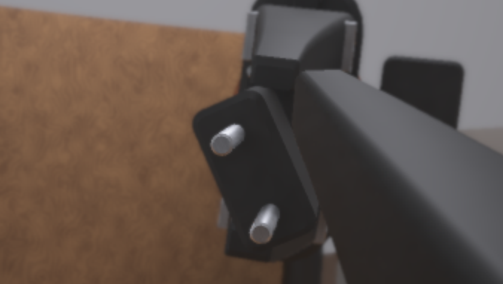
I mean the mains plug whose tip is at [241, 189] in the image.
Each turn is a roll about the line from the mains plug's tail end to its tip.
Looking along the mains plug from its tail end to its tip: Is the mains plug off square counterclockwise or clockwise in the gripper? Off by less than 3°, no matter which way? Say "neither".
Clockwise
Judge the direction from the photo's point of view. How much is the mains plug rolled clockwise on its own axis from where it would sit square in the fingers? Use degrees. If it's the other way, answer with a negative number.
-32
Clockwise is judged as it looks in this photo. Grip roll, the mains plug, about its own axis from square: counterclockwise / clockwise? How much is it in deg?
Counterclockwise, 32°
